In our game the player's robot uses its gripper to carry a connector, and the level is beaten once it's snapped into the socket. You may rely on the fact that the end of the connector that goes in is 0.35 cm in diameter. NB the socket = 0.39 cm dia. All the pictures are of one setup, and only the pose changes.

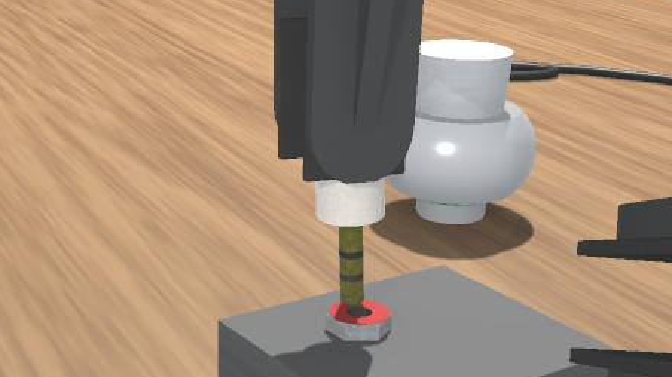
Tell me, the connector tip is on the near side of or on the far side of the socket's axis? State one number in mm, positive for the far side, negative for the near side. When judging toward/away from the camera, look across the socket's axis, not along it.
2.8

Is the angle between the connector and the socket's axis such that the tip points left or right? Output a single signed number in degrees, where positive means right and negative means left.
3

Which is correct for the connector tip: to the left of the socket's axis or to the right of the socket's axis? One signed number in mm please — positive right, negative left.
-1.1

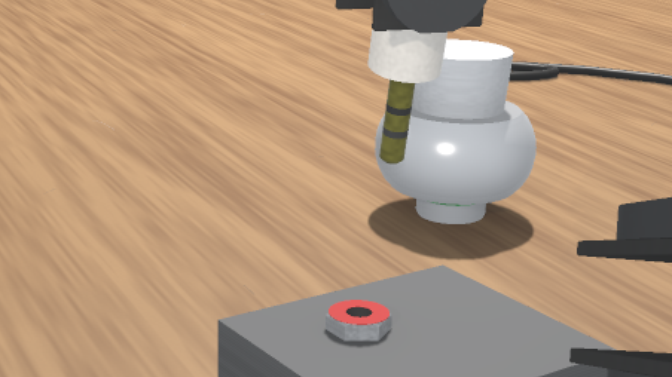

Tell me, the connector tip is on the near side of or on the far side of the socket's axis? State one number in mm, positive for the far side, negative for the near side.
1.6

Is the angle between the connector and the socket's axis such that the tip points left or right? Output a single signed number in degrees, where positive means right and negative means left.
-4

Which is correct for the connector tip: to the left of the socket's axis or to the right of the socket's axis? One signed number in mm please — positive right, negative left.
3.5

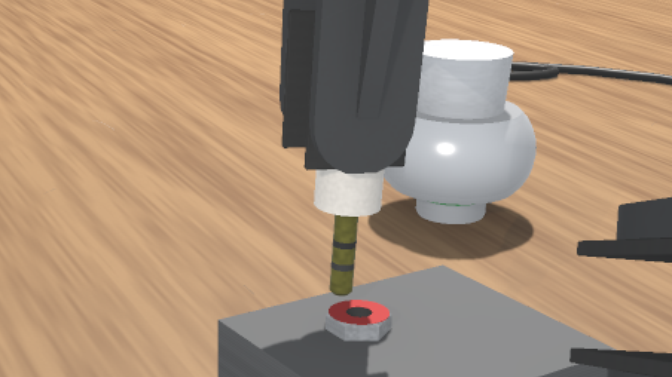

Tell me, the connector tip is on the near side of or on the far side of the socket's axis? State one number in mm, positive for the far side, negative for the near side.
6.6

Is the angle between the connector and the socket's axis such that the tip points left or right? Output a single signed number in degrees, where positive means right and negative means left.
-2

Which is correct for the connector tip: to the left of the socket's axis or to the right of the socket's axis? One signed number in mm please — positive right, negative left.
-2.8

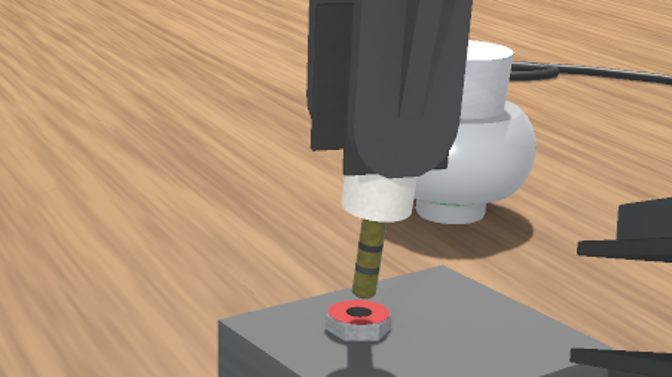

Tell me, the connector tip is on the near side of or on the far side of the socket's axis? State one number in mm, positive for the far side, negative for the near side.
-1.3

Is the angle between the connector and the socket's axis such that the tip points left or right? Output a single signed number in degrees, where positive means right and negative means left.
-5

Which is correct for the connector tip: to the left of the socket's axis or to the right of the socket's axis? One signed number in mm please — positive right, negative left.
0.5

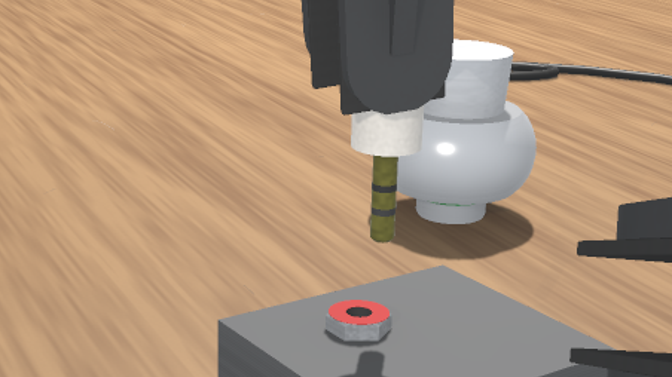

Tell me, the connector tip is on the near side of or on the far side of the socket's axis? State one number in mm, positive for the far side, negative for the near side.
1.3

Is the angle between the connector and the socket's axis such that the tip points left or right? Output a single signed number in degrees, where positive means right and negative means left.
0

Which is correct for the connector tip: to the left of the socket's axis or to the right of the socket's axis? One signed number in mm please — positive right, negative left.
2.8

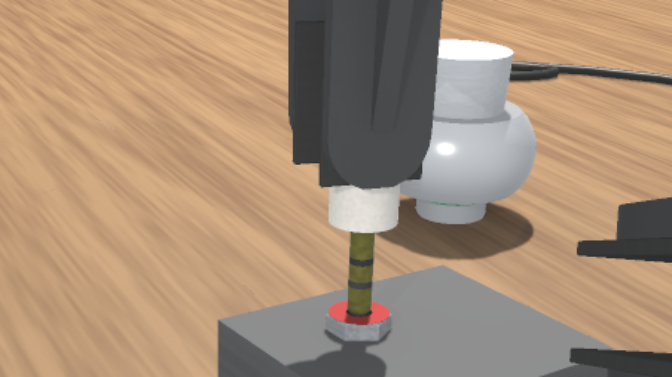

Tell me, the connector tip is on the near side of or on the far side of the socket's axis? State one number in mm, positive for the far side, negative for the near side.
0.0

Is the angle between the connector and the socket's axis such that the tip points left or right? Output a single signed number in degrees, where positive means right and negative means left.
0

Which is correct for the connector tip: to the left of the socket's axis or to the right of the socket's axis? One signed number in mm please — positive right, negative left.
0.0

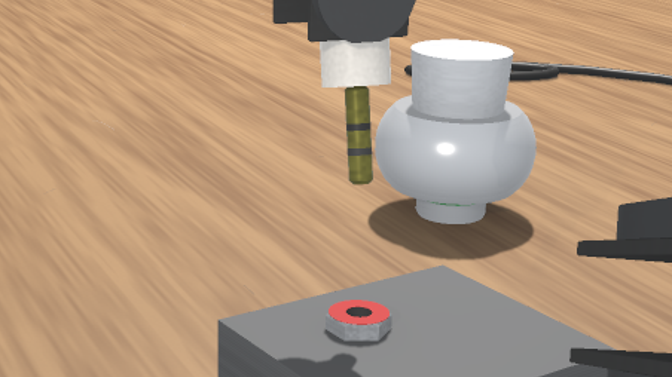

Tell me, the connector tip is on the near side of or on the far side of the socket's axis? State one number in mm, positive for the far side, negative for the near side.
4.9

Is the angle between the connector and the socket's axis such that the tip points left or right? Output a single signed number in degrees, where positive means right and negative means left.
5

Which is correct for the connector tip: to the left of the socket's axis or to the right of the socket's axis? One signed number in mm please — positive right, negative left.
-0.5

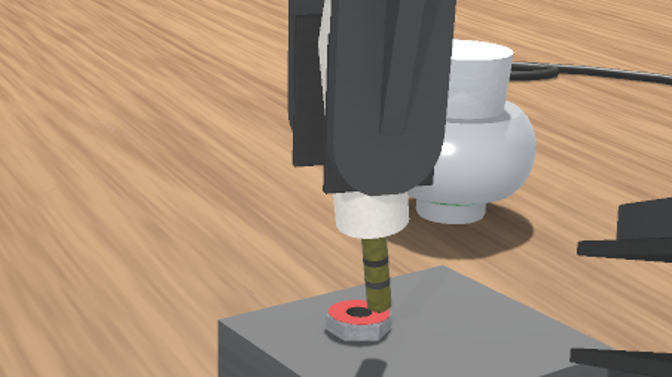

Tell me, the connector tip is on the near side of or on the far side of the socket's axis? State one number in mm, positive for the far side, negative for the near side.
-6.4

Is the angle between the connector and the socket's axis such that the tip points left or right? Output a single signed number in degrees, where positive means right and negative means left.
6

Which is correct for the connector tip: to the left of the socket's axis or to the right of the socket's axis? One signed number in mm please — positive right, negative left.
2.9
